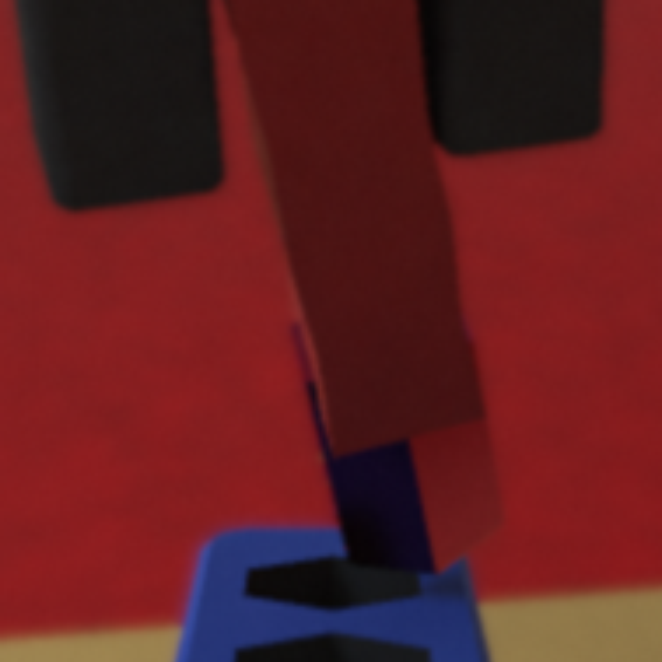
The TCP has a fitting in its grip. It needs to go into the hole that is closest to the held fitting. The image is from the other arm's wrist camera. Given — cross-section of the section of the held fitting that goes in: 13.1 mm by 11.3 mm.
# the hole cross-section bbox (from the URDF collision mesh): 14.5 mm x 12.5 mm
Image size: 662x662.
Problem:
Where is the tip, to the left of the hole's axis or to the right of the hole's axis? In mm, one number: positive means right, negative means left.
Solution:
+6.1
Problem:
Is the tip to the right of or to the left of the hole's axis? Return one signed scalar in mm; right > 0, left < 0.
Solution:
+6.1
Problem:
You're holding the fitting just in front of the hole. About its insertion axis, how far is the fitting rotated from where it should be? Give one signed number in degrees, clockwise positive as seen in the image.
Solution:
-8°
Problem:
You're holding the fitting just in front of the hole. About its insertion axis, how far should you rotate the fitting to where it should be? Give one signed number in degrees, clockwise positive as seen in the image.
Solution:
+8°
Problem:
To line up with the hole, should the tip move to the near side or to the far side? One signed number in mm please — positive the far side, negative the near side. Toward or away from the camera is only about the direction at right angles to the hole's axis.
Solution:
+0.4
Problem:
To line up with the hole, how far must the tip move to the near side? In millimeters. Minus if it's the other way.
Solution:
-0.4
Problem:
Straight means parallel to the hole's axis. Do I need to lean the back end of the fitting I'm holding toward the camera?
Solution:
No.
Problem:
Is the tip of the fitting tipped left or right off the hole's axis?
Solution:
Right
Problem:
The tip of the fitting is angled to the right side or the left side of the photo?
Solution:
It is angled to the right side.
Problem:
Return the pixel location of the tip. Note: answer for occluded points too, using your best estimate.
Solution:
(418, 519)
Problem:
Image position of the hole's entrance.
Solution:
(332, 582)
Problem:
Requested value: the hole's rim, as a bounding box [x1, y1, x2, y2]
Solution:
[243, 556, 421, 609]
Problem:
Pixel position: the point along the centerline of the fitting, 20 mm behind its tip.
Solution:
(370, 289)
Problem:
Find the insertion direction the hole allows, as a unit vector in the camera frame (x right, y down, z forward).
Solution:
[0.00, 0.97, 0.24]
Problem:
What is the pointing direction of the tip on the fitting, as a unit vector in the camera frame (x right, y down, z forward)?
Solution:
[0.18, 0.75, 0.64]
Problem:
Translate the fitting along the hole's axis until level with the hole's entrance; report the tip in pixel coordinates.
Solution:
(417, 584)
